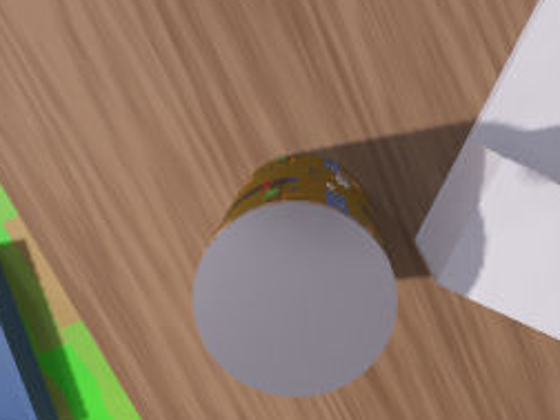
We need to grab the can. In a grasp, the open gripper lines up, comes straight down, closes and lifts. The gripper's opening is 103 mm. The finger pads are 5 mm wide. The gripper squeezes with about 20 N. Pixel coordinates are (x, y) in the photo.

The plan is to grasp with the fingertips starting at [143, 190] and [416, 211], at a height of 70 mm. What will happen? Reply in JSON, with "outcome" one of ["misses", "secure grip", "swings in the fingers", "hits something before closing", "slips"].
{"outcome": "slips"}
